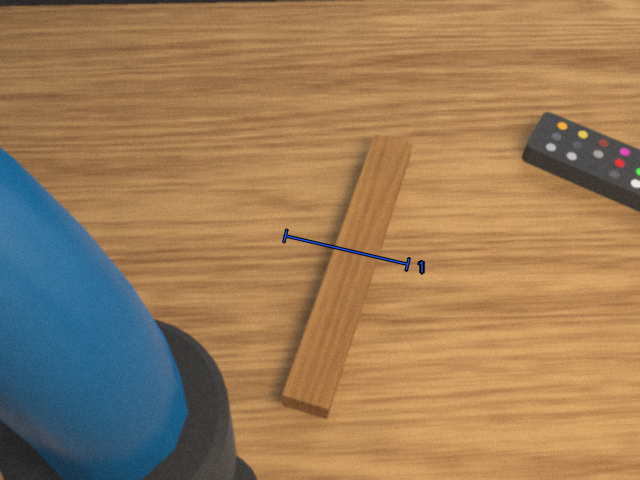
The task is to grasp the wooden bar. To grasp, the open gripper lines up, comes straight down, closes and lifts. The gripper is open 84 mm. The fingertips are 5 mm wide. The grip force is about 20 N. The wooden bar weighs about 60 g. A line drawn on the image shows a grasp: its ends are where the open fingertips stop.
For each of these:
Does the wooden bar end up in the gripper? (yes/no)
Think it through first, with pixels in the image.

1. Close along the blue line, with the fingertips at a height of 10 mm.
Open fingertips: (285, 235) and (407, 264)
Way in: clear.
The fingers overlap it by 6 mm from their tips.
Width at the pads: 28 mm
Once gripped, the pads press on it head-on.
Weight: about 60 g
Center of mass: (353, 262), 7 mm horizontally from the middle of where it's gripped
The pads can hold that.
Answer: yes
